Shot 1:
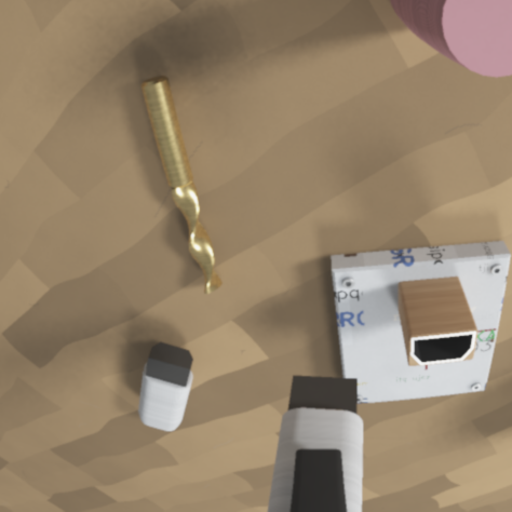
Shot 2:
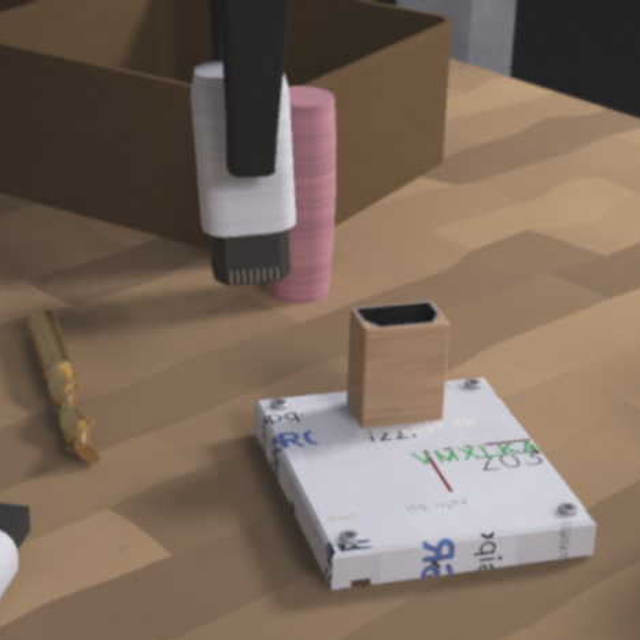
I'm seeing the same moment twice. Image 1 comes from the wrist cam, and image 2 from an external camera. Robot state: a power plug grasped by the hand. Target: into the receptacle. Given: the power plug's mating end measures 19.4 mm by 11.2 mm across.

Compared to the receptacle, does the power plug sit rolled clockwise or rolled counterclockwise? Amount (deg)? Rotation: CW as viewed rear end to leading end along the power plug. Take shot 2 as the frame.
clockwise, 6°
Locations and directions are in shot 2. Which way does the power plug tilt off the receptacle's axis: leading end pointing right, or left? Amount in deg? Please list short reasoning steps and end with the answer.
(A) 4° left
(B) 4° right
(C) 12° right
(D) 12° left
Leading end at [252, 275]
20 mm back along its center line: [247, 200]
If it were straight, that would be at [252, 200]
The difference has a component of 5.6 px left
At about 4.05 px/mm, that's 5.6 / 4.05 = 1.4 mm
Its rear end leans asin(1.4 / 20) = 4° that way, so its leading end points right
So: B
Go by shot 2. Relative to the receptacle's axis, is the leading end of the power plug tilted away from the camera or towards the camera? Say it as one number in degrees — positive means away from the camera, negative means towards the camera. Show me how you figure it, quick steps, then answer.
Leading end at [252, 275]
20 mm back along its center line: [247, 200]
If it were straight, that would be at [252, 200]
The difference has a component of 0.2 px away from the camera
At about 1.47 px/mm, that's 0.2 / 1.47 = 0.1 mm
Its rear end leans asin(0.1 / 20) = 0° that way
So: 0
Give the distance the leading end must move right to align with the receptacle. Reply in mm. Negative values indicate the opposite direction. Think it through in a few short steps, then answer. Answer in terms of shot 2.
Leading end at [252, 275], receptacle at [399, 315]
Gap along the axis ≈ 13.9 mm
Pushed straight in, it lands at [251, 325]
Its miss has a component of 147.2 px left
Scale that way ≈ 3.86 px/mm
Offset = 147.2 / 3.86 = 38.1 mm
So: 38.1
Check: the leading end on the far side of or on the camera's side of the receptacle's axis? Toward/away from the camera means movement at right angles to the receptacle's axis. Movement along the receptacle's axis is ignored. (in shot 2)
camera's side
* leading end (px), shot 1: [325, 388]
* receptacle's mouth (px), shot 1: [442, 349]
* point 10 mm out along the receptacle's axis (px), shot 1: [448, 371]
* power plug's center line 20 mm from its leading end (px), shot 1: [320, 441]
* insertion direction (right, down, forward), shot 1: [0.00, -0.57, 0.82]
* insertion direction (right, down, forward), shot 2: [-0.04, 0.88, 0.47]
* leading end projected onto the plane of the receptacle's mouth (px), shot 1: [324, 355]
